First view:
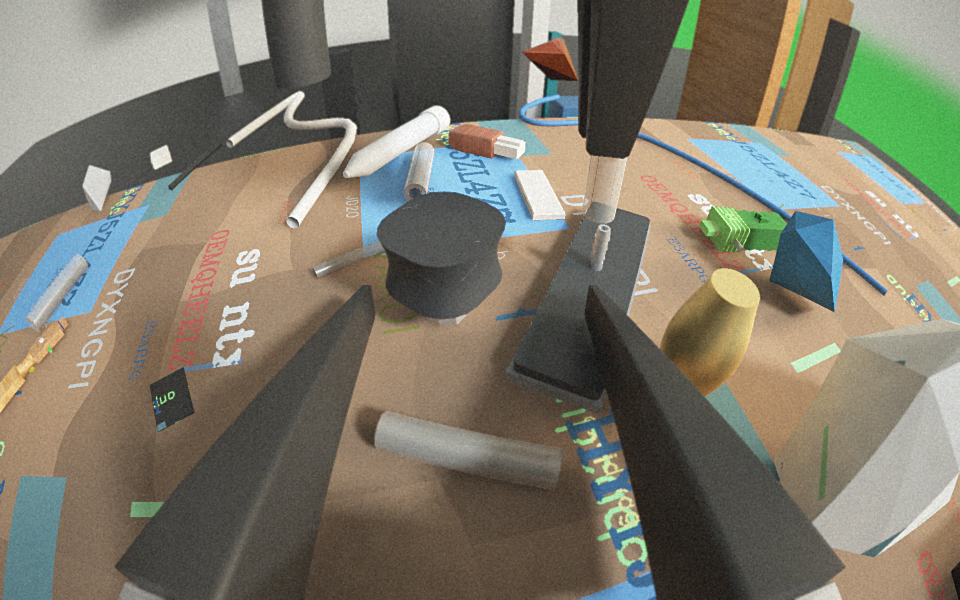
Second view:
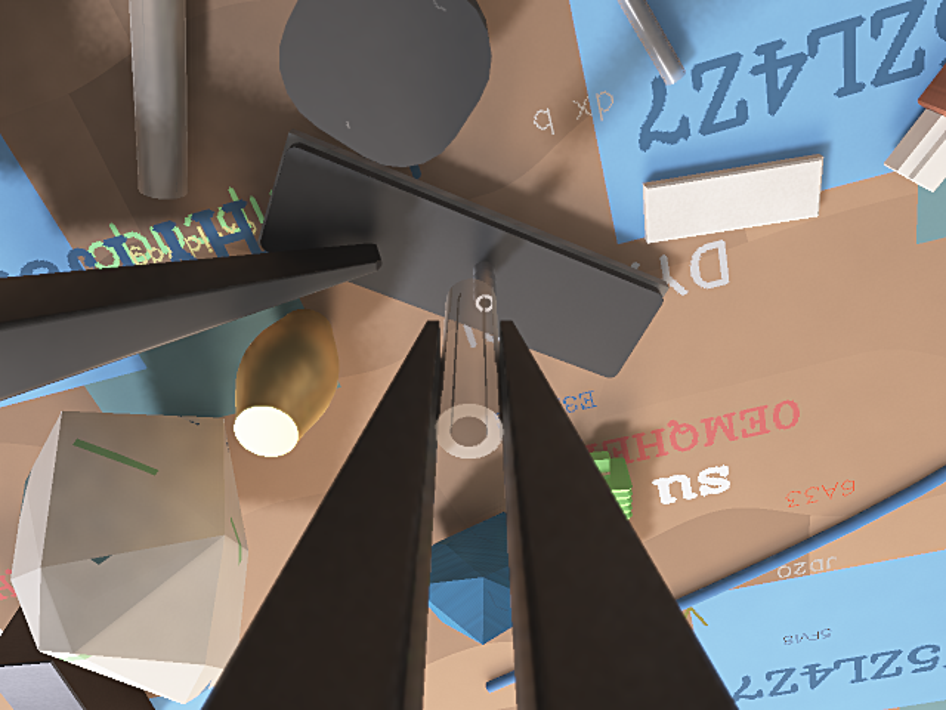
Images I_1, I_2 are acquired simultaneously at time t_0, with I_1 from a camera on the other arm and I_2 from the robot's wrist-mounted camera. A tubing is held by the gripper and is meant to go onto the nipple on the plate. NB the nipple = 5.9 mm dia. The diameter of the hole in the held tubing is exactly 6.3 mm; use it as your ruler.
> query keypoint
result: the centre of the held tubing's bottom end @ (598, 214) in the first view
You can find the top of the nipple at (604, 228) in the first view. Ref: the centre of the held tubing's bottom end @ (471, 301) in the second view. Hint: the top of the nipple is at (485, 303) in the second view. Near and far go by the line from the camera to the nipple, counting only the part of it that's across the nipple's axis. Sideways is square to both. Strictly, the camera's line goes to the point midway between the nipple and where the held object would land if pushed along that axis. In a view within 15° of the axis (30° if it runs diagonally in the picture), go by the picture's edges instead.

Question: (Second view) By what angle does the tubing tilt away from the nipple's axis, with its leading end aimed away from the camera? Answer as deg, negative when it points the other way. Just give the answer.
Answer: 1
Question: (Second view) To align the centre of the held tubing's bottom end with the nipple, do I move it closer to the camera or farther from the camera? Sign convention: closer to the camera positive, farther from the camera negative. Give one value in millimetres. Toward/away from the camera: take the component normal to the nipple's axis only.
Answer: -4.6
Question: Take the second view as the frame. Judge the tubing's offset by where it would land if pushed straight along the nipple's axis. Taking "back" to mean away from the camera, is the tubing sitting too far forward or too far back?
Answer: too far forward
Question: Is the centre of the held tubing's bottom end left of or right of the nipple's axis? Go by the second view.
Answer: left
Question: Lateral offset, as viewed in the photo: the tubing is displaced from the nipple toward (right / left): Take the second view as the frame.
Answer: Left
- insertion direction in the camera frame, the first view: [-0.02, 0.71, 0.71]
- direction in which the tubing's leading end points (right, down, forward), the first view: [0.00, 0.70, 0.71]
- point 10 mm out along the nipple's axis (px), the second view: (485, 323)
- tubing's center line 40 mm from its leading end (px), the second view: (469, 400)
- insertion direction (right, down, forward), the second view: [0.00, -0.51, 0.86]
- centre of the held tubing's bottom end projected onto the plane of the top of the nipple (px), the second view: (471, 286)
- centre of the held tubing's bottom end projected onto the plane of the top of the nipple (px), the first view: (593, 232)
